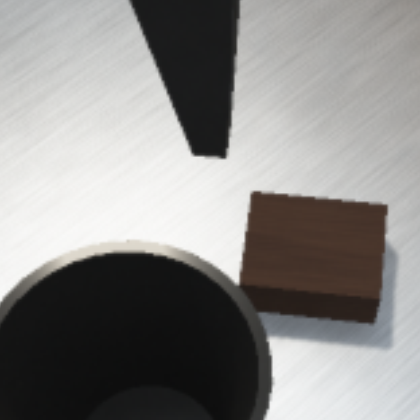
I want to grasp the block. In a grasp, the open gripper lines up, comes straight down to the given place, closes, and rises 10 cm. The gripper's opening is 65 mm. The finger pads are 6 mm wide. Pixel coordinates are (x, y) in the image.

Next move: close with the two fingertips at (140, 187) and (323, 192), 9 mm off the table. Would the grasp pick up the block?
No
